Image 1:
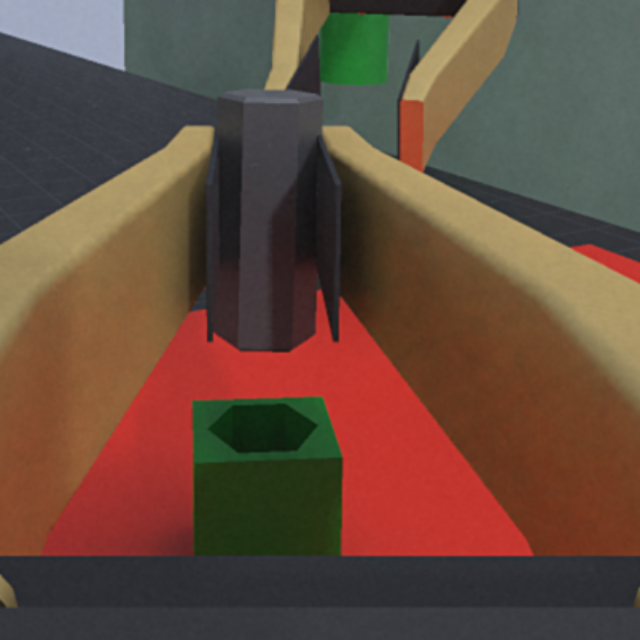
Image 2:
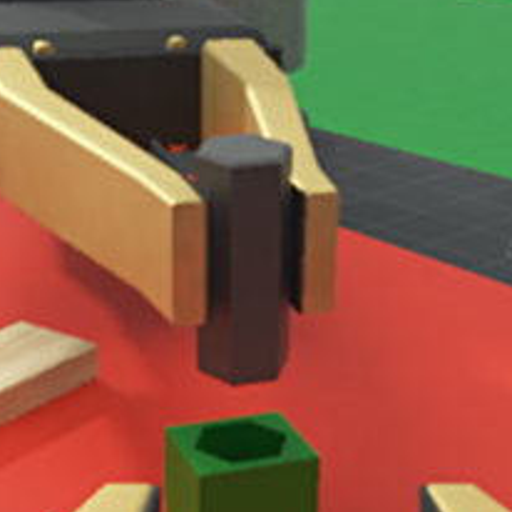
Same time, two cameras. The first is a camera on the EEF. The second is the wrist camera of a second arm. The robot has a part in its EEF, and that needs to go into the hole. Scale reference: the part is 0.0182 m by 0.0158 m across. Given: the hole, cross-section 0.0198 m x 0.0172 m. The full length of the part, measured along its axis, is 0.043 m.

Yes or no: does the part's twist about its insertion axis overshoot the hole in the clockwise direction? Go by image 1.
Yes
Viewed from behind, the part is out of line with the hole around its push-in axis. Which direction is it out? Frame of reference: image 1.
Clockwise
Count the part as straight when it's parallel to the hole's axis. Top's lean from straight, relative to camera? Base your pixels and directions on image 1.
3° away from the camera.
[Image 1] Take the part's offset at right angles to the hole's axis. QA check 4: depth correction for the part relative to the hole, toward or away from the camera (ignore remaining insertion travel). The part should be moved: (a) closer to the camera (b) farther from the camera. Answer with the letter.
a
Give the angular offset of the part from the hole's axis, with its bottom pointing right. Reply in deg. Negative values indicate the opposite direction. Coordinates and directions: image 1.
-1
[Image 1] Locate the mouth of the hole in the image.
(263, 427)
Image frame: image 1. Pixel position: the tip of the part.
(263, 336)
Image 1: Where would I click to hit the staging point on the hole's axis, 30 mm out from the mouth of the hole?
(263, 264)
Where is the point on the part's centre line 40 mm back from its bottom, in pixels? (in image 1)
(269, 112)
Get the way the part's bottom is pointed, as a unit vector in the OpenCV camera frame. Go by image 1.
[-0.02, 1.00, 0.10]
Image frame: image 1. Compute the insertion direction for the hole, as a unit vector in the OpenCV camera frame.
[0.00, 0.99, 0.14]
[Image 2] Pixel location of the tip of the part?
(243, 368)
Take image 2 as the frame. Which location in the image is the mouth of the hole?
(240, 441)
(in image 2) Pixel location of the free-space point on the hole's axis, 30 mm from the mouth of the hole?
(242, 297)
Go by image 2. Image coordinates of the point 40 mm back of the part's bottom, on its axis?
(244, 164)
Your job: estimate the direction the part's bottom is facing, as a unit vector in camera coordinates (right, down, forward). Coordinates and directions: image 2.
[-0.01, 0.88, 0.48]
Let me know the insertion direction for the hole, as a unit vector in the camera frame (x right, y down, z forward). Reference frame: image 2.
[-0.02, 0.90, 0.43]
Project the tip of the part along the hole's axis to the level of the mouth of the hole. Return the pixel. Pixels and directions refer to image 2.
(242, 444)
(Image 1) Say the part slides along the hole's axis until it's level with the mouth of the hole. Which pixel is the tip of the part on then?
(263, 423)
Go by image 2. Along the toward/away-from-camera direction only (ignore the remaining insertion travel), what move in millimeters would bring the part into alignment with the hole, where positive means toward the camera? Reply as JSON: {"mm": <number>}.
{"mm": -1.4}
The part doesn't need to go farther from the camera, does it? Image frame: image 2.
Yes, it does.
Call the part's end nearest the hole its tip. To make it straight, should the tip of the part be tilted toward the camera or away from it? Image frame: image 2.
The tip should be tilted 3° toward the camera.
